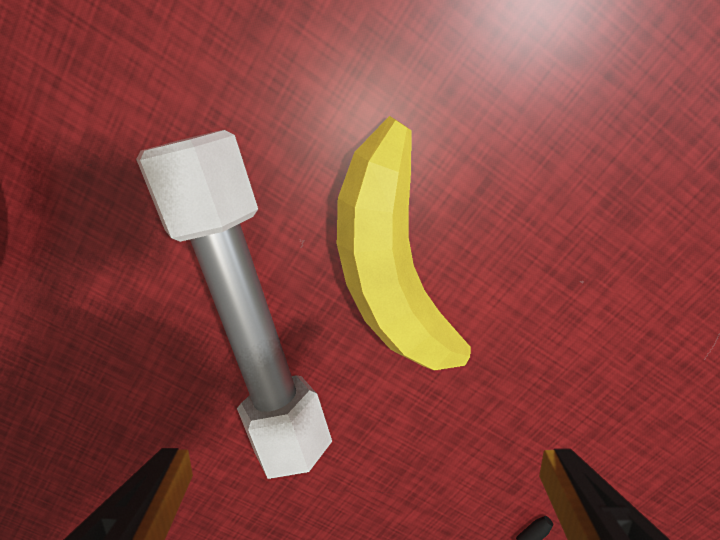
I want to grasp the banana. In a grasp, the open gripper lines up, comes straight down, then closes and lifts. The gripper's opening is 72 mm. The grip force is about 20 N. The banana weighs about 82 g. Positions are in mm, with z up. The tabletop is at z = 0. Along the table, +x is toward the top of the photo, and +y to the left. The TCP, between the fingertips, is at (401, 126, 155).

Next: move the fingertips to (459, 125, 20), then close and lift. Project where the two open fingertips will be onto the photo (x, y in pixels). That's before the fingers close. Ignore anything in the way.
(283, 120) and (451, 119)

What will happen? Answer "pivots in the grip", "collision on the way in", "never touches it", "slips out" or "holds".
never touches it

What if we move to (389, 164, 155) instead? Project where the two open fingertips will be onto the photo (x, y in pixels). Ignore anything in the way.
(24, 504) and (354, 504)
